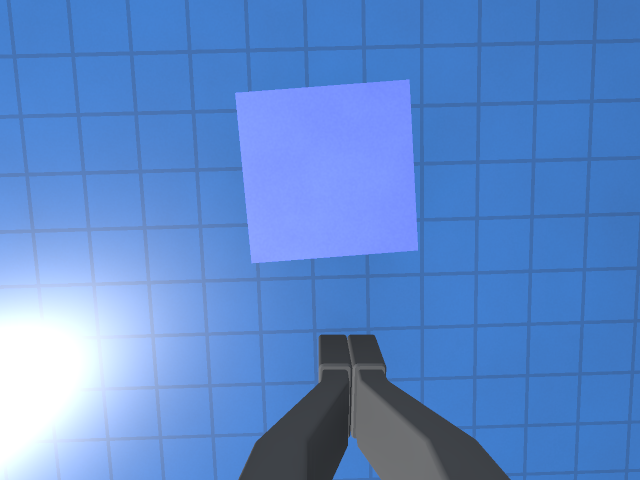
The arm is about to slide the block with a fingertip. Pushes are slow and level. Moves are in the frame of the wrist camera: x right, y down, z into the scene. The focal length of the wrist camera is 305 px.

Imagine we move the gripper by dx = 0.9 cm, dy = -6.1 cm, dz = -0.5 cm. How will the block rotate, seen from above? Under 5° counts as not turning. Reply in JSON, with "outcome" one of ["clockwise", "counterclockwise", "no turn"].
{"outcome": "counterclockwise"}

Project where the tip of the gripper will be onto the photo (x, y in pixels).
(373, 187)

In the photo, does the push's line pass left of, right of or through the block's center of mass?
Right of it
